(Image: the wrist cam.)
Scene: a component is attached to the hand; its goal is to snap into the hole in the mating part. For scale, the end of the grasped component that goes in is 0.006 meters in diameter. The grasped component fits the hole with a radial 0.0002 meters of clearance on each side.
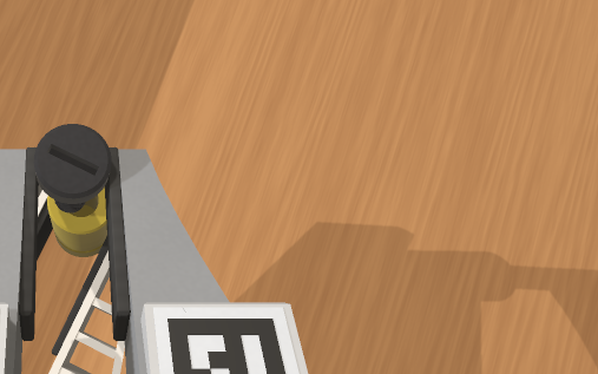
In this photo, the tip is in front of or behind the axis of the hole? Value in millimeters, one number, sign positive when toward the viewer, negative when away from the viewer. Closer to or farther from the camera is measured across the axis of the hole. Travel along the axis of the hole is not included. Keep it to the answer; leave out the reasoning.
0

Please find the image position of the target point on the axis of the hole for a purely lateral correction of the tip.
(81, 198)

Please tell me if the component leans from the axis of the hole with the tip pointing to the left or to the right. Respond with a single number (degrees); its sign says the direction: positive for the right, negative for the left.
-3

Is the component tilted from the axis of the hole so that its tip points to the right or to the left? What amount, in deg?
3° left

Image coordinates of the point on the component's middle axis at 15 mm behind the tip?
(71, 177)

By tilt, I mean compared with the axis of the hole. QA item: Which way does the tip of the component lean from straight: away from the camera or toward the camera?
The tip leans 4° away from the camera.

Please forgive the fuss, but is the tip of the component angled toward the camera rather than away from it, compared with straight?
No

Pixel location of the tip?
(70, 197)

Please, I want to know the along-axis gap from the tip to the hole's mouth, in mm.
1

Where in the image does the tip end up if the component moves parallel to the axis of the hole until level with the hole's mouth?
(70, 199)

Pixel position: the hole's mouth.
(81, 200)

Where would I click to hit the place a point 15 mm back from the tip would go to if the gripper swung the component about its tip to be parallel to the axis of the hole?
(66, 171)

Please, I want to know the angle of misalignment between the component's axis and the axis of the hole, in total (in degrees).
5
